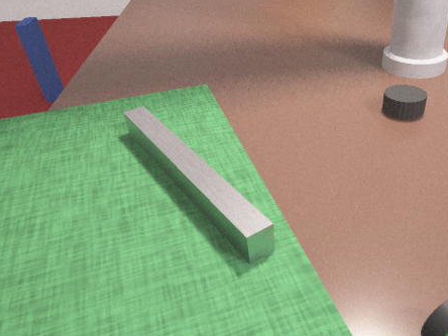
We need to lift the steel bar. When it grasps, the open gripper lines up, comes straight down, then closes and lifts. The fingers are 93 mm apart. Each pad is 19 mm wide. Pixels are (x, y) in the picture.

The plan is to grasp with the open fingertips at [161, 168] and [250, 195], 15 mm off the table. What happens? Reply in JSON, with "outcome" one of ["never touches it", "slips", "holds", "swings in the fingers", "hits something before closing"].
{"outcome": "hits something before closing"}
